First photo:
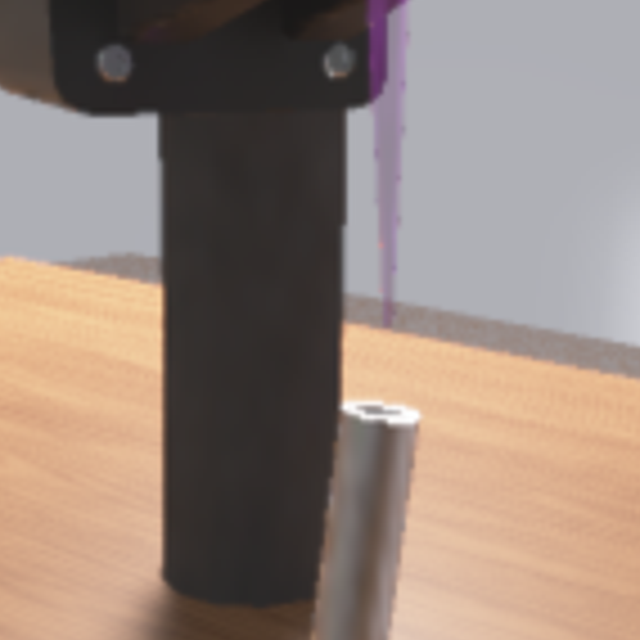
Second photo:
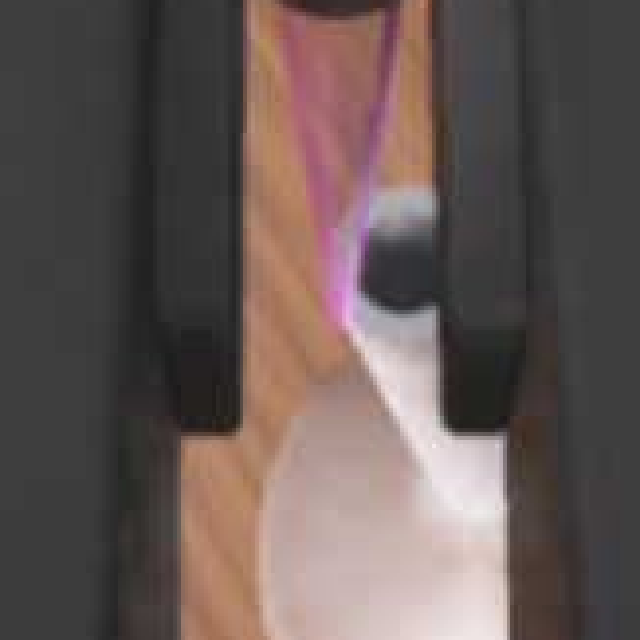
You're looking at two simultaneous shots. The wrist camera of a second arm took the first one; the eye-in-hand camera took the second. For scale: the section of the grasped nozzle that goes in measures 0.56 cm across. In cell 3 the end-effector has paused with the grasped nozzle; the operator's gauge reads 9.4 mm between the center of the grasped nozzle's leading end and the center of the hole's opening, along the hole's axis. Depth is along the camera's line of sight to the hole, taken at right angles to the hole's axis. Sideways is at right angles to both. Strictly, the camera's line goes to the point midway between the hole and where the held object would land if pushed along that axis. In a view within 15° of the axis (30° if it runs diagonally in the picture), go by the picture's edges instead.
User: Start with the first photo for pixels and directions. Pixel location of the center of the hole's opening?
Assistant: (381, 411)
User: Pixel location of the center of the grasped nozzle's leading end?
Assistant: (388, 325)
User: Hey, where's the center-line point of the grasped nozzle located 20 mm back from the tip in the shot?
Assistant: (388, 158)
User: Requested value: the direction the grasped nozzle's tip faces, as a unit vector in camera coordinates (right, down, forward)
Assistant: [-0.01, 0.96, 0.26]
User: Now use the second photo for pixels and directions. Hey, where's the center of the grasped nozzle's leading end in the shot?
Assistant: (340, 318)
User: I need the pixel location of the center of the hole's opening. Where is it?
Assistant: (405, 263)
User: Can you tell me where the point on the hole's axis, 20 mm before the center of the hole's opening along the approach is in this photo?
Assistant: (353, 144)
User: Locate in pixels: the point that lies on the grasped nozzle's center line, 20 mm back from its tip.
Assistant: (339, 189)
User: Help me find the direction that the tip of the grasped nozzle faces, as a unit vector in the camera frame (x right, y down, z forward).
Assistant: [0.04, 0.45, 0.89]
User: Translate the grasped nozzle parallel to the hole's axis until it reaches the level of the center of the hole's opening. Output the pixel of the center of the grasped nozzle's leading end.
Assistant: (365, 365)
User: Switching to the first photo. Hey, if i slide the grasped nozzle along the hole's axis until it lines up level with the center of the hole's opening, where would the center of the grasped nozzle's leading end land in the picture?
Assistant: (378, 401)
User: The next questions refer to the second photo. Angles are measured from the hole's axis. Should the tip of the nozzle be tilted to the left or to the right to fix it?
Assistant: The tip should be tilted to the right.
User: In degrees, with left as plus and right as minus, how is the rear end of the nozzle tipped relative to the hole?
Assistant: -8°
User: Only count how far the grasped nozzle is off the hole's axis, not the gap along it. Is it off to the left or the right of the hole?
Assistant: left
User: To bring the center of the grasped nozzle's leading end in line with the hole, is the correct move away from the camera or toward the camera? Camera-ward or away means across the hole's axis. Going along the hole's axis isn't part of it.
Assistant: away
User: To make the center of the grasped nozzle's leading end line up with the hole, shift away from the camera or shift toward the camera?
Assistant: away
